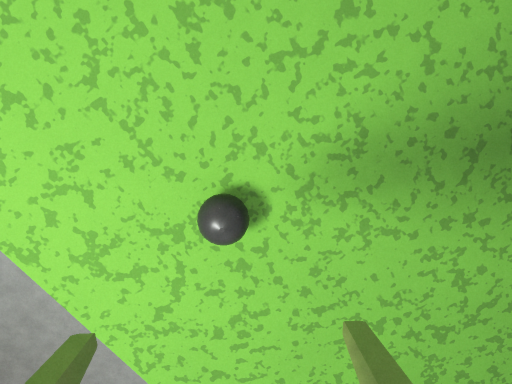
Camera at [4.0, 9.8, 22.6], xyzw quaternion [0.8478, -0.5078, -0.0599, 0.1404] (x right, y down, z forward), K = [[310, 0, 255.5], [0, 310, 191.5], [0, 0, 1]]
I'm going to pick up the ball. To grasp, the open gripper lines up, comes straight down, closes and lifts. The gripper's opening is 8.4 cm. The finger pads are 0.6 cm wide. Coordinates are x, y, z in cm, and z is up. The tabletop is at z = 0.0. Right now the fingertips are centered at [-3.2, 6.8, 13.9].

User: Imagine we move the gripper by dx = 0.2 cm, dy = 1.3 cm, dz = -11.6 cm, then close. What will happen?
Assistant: It slips out as the fingers close.
